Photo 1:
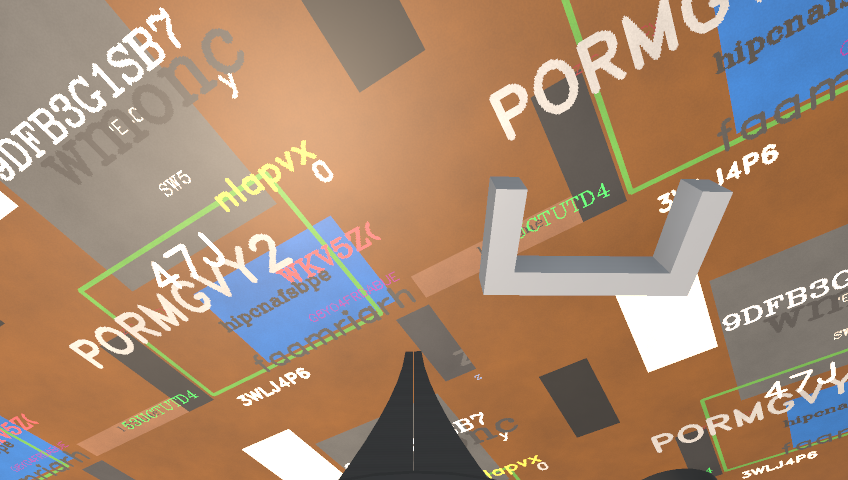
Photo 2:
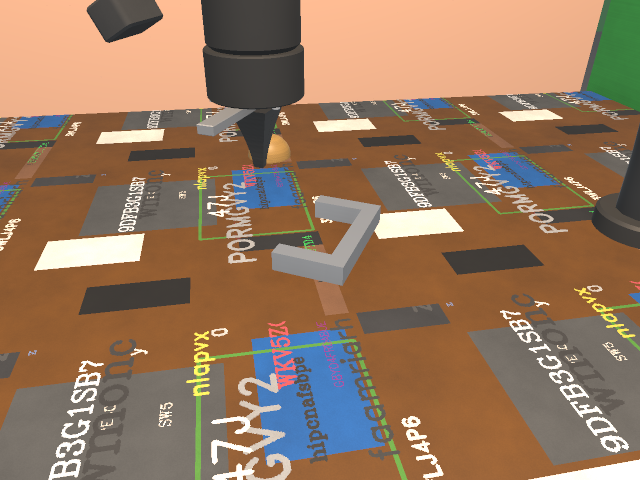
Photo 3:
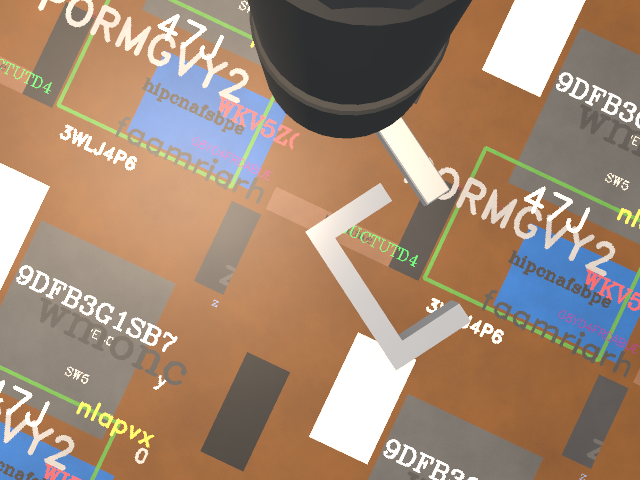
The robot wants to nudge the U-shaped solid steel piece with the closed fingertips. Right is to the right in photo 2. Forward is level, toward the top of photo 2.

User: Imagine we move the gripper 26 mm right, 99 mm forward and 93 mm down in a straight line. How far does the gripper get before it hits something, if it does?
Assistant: All the way
